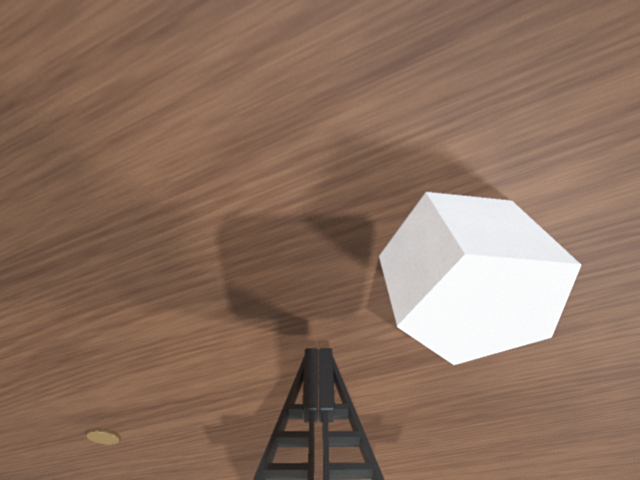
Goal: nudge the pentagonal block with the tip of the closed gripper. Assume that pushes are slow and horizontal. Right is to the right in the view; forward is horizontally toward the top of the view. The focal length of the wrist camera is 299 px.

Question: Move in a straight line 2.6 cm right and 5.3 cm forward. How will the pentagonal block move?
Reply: It slides, and turns clockwise by about 30° (seen from above).

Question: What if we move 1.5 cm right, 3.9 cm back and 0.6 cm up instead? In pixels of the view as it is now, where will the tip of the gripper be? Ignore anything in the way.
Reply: (349, 413)
